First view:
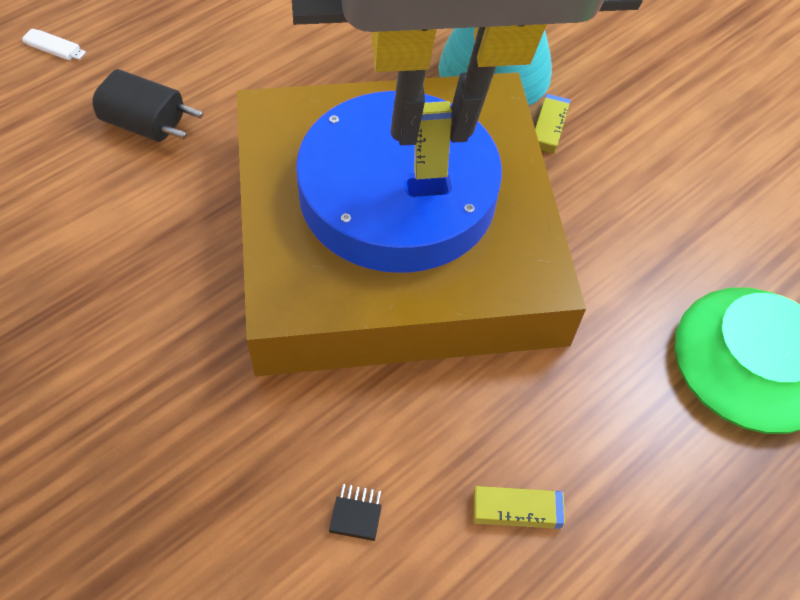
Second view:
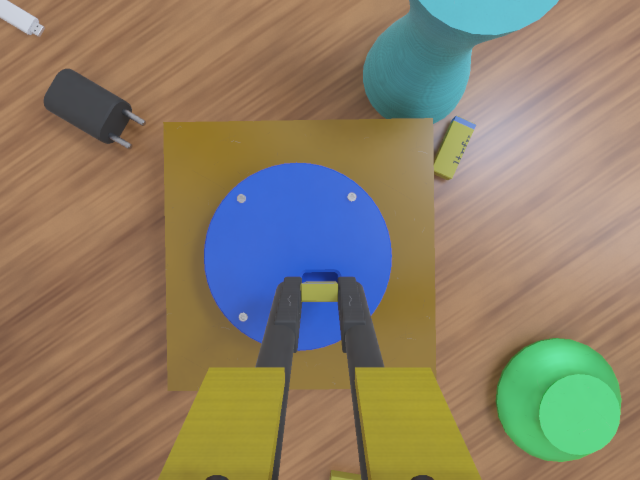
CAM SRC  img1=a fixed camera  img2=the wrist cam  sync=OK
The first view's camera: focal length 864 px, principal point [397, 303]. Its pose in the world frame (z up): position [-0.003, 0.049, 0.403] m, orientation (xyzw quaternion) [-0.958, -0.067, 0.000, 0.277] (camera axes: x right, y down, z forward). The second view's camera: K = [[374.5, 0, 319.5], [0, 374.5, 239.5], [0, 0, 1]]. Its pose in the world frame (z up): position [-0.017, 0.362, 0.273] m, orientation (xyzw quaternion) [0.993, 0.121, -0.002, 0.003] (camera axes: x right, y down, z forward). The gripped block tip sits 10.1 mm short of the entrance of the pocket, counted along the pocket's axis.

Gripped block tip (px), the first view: [430, 173]
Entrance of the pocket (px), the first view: [427, 184]
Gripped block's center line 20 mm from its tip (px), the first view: [432, 143]
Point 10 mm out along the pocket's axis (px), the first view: [429, 171]
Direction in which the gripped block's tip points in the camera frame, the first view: [-0.01, 0.61, 0.79]
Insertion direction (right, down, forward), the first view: [-0.04, 0.53, 0.85]
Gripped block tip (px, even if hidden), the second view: [321, 288]
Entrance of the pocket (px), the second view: [320, 283]
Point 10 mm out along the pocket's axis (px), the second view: [320, 285]
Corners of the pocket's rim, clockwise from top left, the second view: [301, 272], [338, 272], [338, 294], [302, 294]
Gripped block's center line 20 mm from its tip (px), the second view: [320, 290]
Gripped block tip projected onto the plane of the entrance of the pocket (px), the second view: [321, 286]
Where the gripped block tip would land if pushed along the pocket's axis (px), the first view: [429, 186]

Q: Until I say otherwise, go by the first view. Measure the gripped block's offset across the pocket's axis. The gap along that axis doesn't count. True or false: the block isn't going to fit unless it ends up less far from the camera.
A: False

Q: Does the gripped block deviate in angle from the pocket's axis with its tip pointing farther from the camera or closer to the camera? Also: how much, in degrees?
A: 5° closer

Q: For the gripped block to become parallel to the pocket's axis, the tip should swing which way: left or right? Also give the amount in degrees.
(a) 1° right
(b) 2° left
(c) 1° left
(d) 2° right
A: b

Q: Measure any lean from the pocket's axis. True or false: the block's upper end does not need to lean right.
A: false

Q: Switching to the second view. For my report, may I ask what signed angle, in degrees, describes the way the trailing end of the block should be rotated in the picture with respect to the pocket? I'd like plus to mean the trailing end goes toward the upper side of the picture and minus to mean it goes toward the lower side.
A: -5°

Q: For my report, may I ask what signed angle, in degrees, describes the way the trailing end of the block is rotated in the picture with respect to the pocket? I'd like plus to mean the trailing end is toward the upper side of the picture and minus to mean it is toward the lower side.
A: +5°
